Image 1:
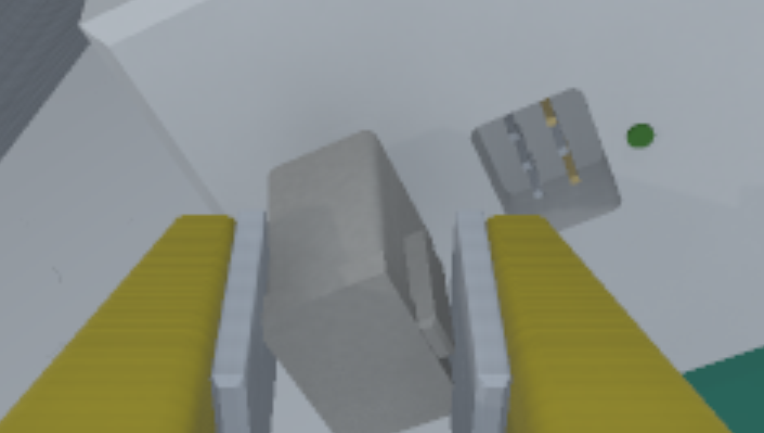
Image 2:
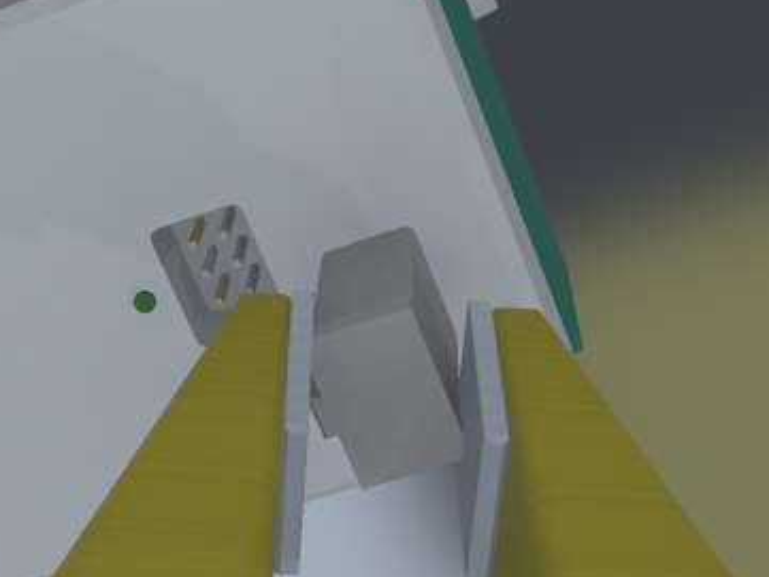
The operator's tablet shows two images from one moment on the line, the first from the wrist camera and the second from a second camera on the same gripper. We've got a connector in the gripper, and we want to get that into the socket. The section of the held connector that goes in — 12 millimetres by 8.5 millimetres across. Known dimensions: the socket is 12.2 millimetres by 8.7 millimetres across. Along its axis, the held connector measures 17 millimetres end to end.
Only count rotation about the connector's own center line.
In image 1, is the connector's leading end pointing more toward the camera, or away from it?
Away

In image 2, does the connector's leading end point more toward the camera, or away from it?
Away

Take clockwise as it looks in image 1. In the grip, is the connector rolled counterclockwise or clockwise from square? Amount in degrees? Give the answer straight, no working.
Counterclockwise, 24.8°
